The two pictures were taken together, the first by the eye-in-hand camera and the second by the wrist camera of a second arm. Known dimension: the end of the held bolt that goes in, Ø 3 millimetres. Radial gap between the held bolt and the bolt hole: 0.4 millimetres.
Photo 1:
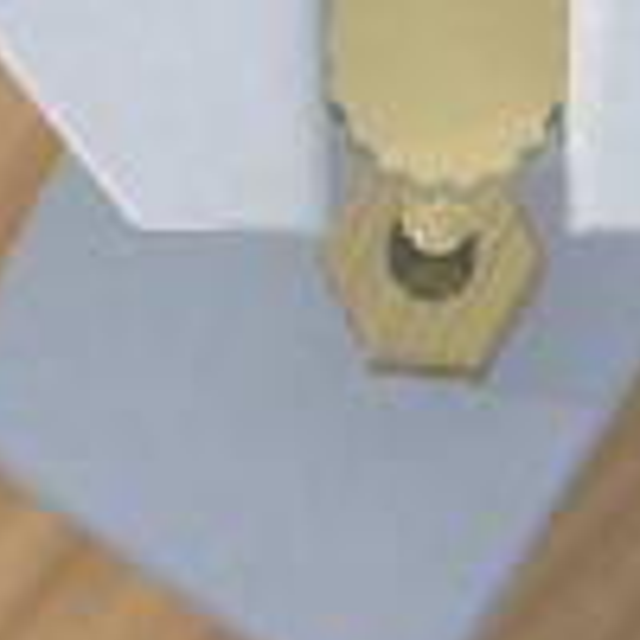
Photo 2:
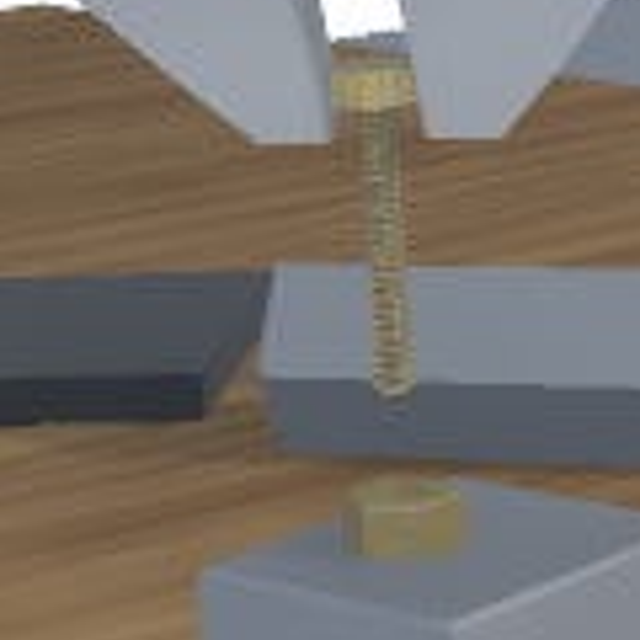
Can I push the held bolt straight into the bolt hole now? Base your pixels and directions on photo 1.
Yes. It's lined up and straight, so push it straight in.
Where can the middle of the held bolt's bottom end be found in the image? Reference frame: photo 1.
(437, 211)
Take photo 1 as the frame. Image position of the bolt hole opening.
(432, 251)
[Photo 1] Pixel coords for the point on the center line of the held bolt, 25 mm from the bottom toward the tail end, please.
(447, 44)
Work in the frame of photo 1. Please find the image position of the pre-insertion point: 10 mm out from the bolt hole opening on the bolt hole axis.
(431, 207)
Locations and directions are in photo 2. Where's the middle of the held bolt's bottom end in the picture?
(395, 387)
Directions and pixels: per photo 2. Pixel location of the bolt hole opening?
(403, 490)
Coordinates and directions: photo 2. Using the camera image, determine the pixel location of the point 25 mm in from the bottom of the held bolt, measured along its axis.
(375, 64)
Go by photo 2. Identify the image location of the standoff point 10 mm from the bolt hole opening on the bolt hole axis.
(397, 365)
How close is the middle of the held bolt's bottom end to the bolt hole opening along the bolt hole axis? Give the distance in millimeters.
8.3 mm
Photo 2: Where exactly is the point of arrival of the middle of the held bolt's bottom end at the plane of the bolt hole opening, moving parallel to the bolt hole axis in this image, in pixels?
(400, 490)
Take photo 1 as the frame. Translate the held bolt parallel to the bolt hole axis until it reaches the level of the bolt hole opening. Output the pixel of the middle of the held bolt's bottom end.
(437, 248)
